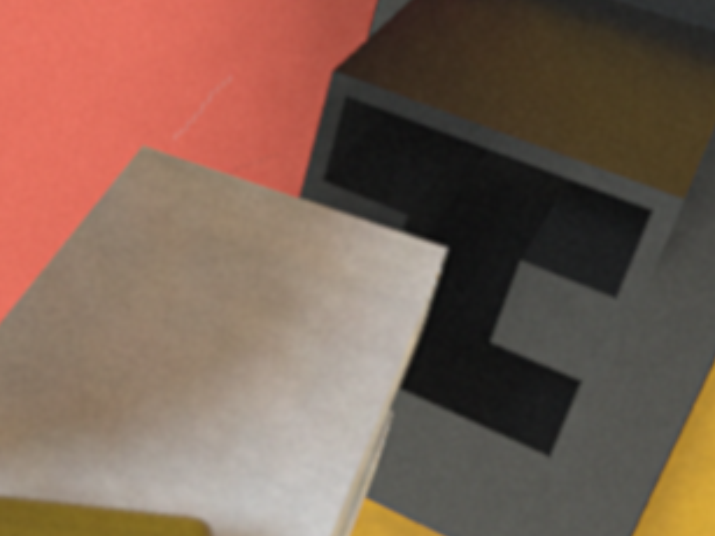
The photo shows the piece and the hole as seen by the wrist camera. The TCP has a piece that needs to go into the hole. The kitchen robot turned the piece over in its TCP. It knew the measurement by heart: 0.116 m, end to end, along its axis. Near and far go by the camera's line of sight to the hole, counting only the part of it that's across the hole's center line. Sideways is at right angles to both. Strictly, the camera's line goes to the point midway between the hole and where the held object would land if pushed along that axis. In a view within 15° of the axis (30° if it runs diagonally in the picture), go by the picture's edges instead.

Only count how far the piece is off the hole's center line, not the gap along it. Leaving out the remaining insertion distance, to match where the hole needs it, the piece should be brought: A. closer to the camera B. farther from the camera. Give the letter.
A
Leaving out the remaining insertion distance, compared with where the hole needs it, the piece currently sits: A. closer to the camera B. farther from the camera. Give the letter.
B
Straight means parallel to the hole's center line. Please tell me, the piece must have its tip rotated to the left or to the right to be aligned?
To the right.
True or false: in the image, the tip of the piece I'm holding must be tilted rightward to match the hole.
True
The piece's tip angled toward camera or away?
toward
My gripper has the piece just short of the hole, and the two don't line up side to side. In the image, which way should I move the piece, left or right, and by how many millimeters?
Right, 12.4 mm
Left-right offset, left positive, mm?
12.4 mm
